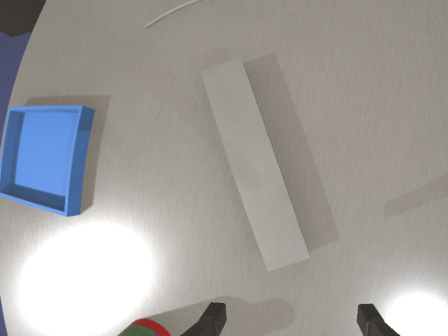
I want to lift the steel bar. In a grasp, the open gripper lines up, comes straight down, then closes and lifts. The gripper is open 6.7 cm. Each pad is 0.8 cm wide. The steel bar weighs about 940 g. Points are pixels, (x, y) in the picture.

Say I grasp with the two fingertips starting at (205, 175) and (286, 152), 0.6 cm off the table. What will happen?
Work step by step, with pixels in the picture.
Way in: clear.
The fingers overlap it by 1.6 cm from their tips.
Width at the pads: 3.3 cm
Once gripped, the pads press on it head-on.
Weight: about 940 g
Center of mass: (254, 161), 0.1 cm horizontally from the middle of where it's gripped
The pads can hold that.
Answer: It's held firmly, and lifts cleanly.
